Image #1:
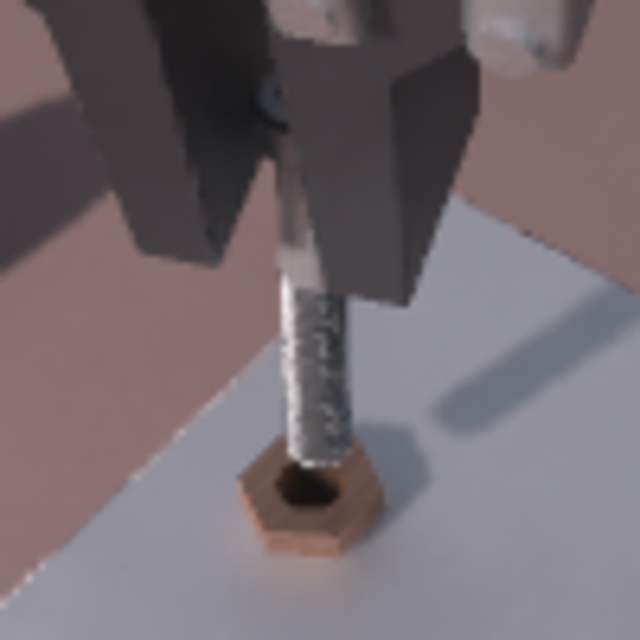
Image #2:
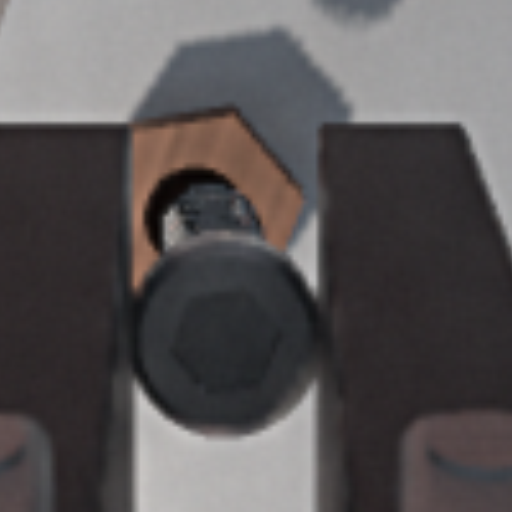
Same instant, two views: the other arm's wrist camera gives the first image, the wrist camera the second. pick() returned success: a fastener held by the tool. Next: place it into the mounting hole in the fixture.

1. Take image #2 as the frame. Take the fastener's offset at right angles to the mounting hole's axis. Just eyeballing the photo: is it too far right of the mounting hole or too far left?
It's too far right.

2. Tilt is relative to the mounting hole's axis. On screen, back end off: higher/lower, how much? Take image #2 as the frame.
Higher, 6.1°

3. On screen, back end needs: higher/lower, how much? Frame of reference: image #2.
Lower, 6.1°

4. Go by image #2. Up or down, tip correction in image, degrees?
Up 6.1°
